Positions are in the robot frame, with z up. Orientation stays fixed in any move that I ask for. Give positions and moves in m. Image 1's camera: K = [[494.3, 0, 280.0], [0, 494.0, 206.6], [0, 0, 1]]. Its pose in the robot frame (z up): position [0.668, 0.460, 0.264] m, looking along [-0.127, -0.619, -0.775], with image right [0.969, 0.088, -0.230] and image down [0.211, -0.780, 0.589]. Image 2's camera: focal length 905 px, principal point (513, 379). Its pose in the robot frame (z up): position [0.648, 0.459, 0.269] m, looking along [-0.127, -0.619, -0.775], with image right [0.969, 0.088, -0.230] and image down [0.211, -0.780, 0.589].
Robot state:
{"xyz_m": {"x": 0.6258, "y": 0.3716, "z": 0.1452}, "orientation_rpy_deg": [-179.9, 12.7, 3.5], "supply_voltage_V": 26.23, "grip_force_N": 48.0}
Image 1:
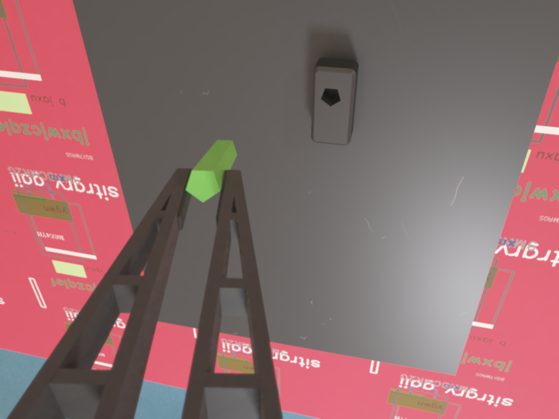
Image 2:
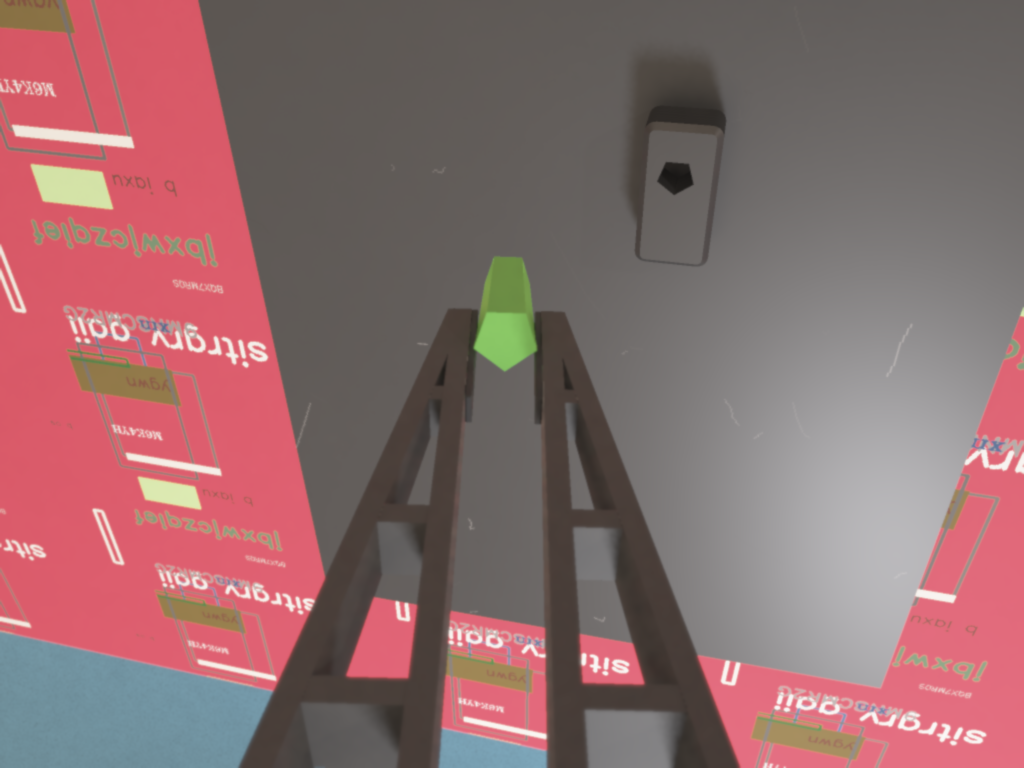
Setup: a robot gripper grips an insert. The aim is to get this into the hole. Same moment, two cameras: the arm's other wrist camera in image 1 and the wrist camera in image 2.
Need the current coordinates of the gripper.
{"x": 0.6258, "y": 0.3716, "z": 0.1452}
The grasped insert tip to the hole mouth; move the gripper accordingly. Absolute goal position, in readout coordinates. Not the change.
{"x": 0.6564, "y": 0.3602, "z": 0.0557}
